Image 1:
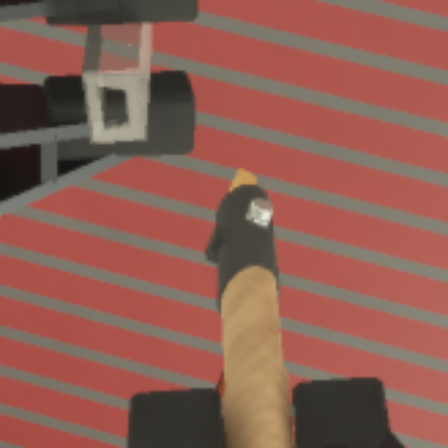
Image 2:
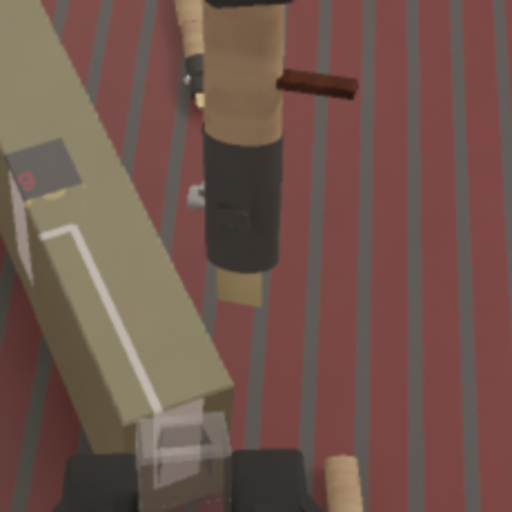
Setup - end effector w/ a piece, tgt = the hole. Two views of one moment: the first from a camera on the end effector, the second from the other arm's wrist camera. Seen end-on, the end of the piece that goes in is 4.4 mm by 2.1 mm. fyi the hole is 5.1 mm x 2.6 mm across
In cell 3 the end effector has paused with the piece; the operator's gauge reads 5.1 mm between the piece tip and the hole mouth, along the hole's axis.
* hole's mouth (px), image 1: (114, 108)
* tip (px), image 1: (241, 186)
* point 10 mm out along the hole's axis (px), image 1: (109, 159)
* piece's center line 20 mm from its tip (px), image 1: (249, 301)
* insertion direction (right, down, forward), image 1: [-0.04, -0.46, 0.89]
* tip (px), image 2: (242, 297)
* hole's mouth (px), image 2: (182, 434)
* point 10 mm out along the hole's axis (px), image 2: (180, 354)
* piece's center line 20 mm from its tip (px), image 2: (242, 123)
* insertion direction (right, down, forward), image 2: [0.01, 0.80, 0.60]
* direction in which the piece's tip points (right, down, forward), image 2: [0.01, 0.81, 0.58]
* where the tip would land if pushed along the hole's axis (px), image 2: (241, 336)
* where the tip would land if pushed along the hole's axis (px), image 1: (240, 160)
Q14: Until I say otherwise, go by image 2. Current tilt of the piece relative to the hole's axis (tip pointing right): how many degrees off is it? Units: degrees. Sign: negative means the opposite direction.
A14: 0
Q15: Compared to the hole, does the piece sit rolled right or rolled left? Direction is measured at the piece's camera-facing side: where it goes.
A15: left
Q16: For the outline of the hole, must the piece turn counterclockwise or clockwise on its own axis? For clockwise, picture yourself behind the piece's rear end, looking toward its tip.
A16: counterclockwise
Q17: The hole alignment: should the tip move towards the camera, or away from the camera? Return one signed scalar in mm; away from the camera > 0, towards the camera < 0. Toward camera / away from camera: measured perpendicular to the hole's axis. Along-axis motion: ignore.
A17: -13.2
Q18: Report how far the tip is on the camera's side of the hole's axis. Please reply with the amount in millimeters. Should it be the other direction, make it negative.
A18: -13.2
